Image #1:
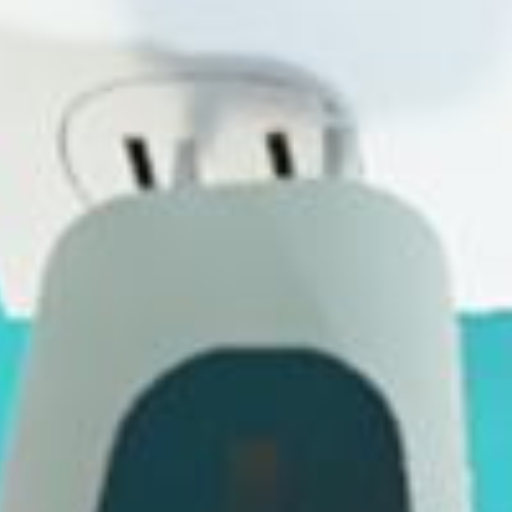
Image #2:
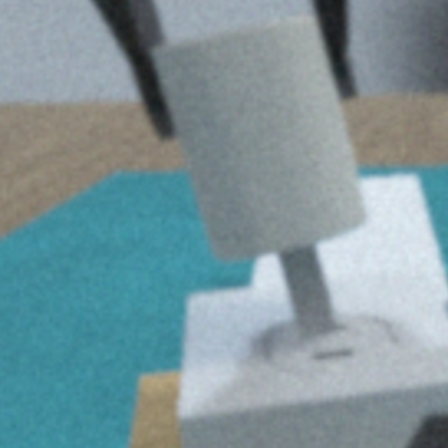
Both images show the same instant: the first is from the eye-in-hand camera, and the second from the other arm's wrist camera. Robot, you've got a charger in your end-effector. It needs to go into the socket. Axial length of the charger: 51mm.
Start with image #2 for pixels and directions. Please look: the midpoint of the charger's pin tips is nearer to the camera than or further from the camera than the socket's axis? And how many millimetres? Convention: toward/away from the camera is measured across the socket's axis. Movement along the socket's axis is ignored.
further, 5 mm
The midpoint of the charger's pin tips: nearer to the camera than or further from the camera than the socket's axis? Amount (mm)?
further, 5 mm
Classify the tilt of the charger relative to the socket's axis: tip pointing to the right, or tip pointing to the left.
right
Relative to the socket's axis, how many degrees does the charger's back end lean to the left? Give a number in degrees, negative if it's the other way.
+9
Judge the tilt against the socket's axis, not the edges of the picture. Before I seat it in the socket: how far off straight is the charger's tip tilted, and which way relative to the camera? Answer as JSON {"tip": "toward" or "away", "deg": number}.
{"tip": "toward", "deg": 5}
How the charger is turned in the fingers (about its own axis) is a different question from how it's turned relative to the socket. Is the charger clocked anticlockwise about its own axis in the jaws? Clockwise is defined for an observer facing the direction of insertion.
yes
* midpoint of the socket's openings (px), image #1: (210, 160)
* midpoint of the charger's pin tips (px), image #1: (262, 158)
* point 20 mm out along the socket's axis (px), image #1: (173, 362)
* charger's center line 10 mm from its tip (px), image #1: (256, 241)
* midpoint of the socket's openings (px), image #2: (330, 341)
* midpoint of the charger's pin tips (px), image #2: (318, 326)
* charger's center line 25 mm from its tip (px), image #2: (279, 187)
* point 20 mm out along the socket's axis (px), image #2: (318, 228)
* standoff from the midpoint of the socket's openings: 1 mm
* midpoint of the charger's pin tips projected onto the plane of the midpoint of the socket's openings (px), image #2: (319, 332)
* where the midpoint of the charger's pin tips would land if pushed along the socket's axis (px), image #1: (264, 148)
